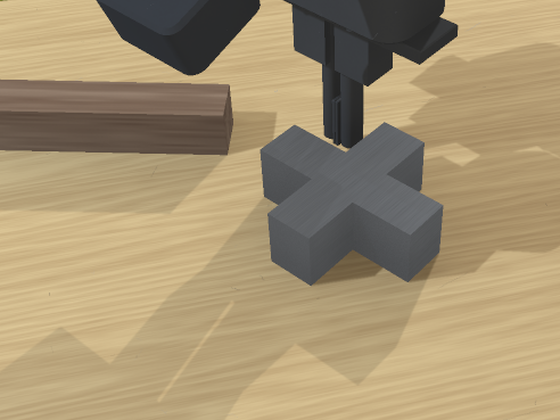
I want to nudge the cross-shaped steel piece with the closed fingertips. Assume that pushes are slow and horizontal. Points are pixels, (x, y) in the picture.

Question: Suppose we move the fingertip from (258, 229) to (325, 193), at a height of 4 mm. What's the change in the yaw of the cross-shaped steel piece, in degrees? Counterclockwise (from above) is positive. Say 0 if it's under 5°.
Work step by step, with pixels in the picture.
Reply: In the picture, it goes mostly right.
The center of mass is at (349, 200). Projected to the push's height, it's at (349, 216).
The push's line passes above the center of mass.
Pushing right, above the center of mass, turns it clockwise.
Answer: -22
